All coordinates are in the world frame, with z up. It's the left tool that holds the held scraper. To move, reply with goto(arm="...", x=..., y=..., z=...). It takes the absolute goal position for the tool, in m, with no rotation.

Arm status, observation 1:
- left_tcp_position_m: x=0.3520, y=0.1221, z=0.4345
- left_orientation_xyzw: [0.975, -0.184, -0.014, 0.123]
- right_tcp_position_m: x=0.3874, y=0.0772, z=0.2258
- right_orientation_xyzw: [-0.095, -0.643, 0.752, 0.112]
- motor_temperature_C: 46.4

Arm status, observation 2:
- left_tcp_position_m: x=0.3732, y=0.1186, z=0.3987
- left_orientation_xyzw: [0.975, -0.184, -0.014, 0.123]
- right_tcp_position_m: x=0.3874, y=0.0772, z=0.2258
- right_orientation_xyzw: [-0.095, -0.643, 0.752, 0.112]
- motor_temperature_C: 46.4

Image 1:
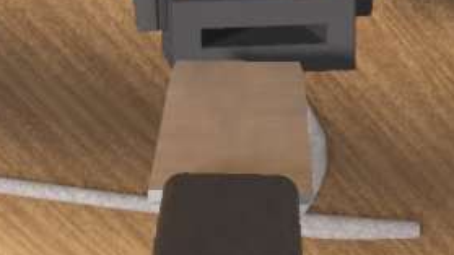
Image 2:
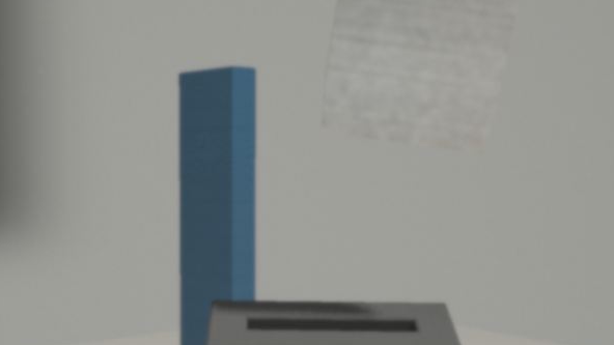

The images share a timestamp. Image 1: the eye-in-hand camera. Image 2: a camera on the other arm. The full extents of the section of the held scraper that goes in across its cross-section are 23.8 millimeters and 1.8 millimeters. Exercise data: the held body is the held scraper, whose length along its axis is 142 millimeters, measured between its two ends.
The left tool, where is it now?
x=0.3732, y=0.1186, z=0.3987

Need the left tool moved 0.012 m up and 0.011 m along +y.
goto(arm="left", x=0.3732, y=0.1296, z=0.4107)

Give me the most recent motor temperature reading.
46.4 C
